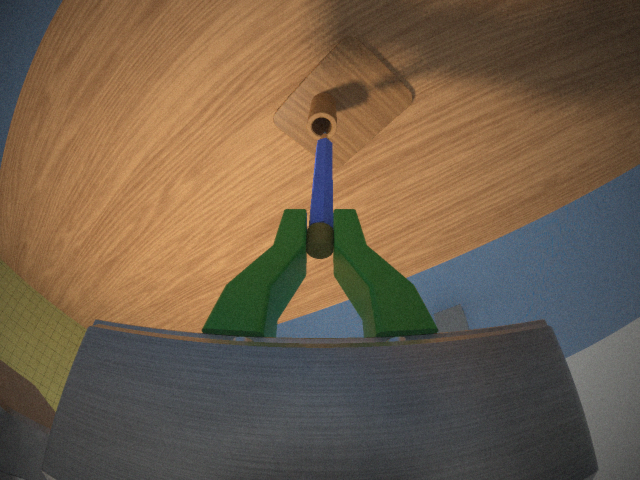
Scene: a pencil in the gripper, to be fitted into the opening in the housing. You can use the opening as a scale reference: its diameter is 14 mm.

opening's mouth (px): (321, 126)
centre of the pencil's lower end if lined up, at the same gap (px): (321, 135)
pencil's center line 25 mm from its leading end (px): (324, 148)
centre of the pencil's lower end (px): (324, 132)

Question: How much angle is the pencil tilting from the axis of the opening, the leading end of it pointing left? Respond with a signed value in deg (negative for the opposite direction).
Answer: 0.0

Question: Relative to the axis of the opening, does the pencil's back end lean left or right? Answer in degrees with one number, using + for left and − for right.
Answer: 0.0

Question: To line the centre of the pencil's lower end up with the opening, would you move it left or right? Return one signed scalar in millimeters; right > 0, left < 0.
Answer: -2.2

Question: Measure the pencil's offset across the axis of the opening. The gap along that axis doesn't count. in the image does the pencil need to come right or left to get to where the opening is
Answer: left
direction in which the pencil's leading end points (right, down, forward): [0.03, -0.68, 0.74]

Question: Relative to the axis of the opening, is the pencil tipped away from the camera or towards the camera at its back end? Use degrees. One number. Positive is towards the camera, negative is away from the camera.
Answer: 0.0
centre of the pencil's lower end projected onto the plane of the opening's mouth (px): (325, 124)
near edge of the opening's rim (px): (322, 117)
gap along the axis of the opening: 16.3 mm

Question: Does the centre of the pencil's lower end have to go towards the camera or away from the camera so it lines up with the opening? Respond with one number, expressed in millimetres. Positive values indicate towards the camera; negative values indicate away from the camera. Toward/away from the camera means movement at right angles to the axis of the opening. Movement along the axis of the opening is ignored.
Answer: -2.3

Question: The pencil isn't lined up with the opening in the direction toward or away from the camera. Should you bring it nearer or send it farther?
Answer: Farther
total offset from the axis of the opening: 3.2 mm
